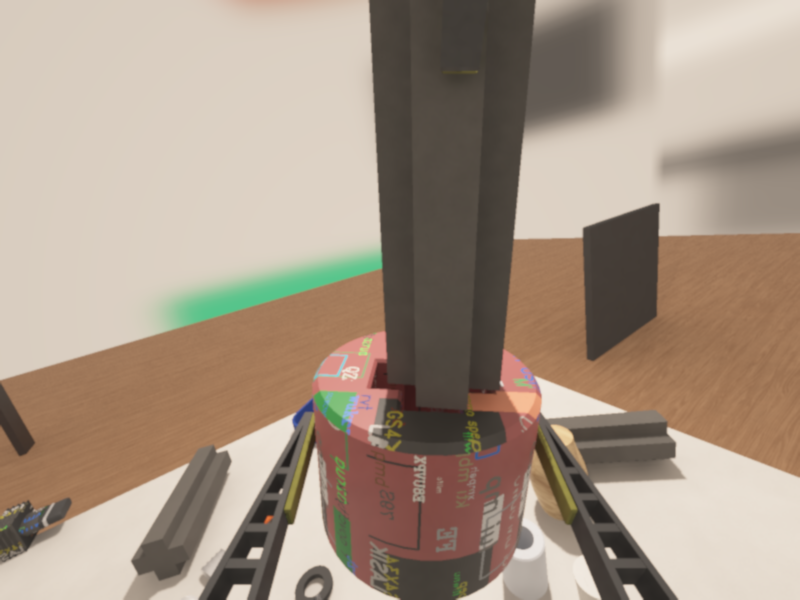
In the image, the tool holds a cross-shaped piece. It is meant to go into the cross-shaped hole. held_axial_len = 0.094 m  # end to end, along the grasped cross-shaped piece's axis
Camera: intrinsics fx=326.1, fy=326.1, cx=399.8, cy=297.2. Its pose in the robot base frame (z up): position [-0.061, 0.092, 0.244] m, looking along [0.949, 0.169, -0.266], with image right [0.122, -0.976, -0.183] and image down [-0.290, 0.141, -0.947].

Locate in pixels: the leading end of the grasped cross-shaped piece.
[443, 373]
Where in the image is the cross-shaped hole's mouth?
[429, 374]
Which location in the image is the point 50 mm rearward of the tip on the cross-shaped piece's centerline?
[446, 208]
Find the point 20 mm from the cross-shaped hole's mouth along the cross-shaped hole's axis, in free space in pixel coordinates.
[432, 315]
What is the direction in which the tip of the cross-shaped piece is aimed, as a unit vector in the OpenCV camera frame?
[0.03, 0.94, 0.35]
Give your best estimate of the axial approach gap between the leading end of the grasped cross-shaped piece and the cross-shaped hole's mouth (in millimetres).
1.4 mm
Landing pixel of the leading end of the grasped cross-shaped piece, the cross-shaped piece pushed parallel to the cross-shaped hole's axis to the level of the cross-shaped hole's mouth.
[442, 377]
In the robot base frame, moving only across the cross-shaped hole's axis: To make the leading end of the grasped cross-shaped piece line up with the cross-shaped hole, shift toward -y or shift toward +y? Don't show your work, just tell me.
+y
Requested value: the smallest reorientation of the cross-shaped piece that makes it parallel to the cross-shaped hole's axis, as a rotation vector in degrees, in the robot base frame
[2, 4, 1]
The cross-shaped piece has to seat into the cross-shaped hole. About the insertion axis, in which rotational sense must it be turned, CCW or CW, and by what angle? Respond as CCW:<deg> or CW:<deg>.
CCW:5
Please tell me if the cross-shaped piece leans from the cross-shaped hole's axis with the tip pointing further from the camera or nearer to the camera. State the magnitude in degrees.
further, 4°
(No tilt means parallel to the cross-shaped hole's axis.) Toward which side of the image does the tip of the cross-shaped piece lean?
Right
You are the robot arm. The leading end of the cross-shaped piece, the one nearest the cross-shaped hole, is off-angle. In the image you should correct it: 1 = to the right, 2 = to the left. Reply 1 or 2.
2
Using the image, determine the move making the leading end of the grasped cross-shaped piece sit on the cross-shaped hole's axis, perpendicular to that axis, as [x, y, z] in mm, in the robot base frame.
[1.2, 4.0, 0.8]
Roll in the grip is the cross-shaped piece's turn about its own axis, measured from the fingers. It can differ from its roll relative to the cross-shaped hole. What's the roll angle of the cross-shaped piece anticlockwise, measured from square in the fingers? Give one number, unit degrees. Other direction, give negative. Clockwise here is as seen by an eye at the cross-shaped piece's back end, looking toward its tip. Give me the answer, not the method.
0
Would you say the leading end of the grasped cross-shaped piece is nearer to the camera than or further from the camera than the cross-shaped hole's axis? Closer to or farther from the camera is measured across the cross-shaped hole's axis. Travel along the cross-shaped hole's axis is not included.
nearer
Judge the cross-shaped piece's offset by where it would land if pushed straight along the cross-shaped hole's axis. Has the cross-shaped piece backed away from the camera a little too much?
No
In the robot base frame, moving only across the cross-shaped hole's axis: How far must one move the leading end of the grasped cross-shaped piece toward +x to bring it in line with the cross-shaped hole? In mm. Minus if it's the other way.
+1.2
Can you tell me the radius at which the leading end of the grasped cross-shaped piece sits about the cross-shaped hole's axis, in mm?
4.2 mm
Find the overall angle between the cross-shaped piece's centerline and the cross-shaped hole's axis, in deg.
4°
